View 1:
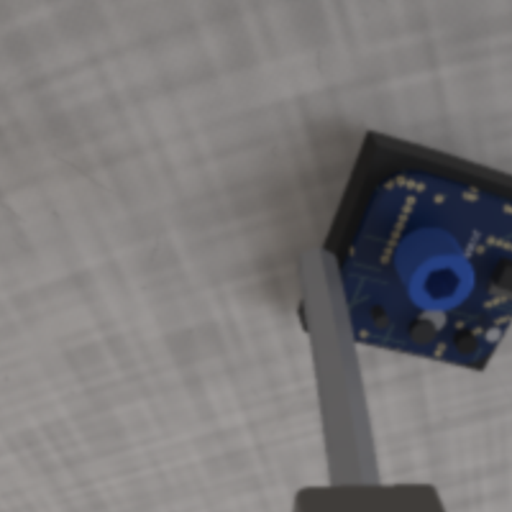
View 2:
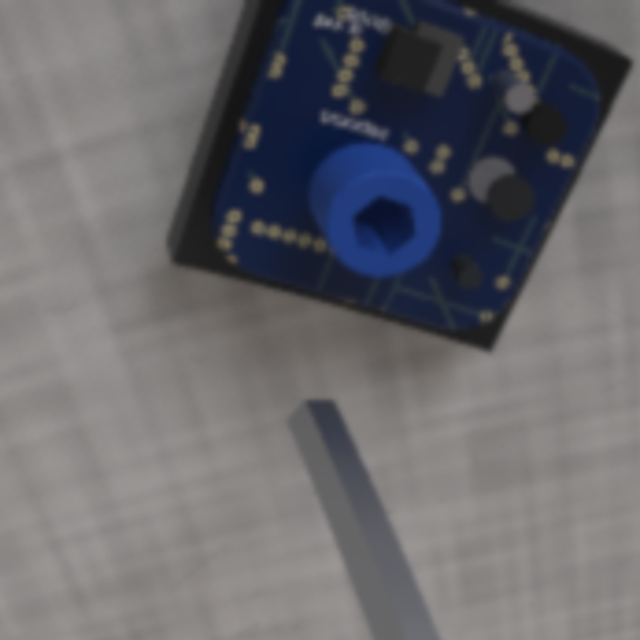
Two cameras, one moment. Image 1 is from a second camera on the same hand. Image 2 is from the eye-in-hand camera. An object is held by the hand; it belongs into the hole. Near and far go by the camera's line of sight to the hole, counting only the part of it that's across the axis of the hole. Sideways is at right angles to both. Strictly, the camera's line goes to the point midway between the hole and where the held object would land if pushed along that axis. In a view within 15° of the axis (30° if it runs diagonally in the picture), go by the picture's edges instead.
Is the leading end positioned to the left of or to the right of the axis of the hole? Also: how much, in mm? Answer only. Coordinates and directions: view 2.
Left, 19.7 mm
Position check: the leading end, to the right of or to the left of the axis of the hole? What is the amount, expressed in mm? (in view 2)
Left, 19.7 mm
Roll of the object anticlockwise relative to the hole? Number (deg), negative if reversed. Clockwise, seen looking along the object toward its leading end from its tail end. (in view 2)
13
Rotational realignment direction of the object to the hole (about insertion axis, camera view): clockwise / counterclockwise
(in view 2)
clockwise
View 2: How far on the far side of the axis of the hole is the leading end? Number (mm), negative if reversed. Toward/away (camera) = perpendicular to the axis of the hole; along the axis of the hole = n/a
22.5
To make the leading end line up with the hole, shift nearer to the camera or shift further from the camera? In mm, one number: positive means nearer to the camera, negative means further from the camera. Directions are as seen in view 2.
22.5
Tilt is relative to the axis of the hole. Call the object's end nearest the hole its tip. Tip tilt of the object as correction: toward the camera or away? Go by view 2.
As correction, the tip should be tilted 6° away from the camera.
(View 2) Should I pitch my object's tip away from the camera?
Yes.
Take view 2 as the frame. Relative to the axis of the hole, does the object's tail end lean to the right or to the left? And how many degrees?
Right, 2 degrees
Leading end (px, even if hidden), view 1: [316, 261]
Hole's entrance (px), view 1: [441, 283]
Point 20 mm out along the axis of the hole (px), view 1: [470, 340]
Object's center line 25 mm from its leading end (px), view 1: [332, 343]
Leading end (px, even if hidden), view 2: [314, 418]
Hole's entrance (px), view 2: [384, 226]
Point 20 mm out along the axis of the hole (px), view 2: [425, 293]
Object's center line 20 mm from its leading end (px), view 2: [354, 509]
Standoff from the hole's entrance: 2.1 mm
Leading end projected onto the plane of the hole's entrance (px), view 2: [311, 410]
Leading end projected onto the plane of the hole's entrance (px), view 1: [314, 256]
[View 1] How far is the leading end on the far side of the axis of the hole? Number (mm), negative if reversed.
-19.7
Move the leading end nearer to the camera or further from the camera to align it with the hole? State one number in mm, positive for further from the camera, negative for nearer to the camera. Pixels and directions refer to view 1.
19.7
